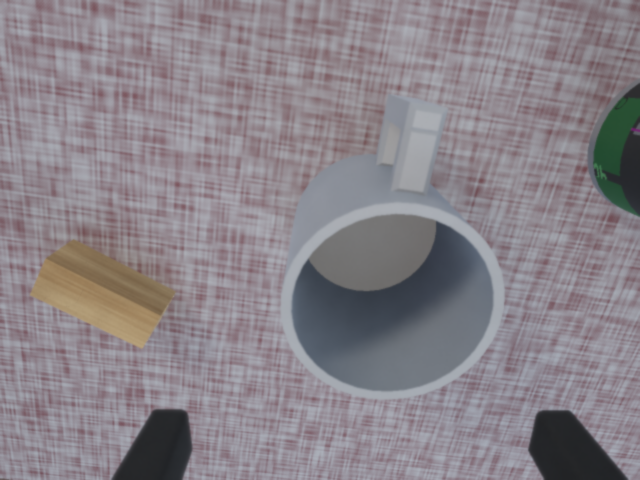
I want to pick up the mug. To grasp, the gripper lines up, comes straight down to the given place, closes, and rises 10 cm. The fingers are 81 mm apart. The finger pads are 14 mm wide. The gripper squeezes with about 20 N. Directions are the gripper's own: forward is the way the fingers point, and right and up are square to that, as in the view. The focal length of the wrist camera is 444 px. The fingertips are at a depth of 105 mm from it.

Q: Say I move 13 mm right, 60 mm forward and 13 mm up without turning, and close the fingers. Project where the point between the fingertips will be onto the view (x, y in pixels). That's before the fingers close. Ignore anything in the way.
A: (384, 273)

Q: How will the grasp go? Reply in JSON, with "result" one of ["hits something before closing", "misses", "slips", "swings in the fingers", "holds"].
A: {"result": "holds"}

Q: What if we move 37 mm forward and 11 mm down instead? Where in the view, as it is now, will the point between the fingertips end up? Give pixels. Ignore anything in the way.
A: (350, 370)

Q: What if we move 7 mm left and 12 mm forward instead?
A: (329, 396)
